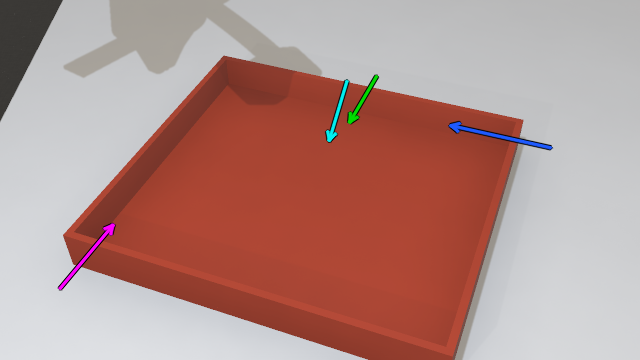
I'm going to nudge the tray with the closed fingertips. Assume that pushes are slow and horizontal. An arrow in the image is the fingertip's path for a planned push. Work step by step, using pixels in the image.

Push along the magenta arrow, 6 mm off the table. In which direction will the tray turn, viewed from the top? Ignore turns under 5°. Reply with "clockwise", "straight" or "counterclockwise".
Center of mass: (313, 194)
Path: (60, 288) to (112, 225)
Looking along the push, its line passes 96 mm left of the center of mass.
Pushing on the left turns it clockwise.
Answer: clockwise
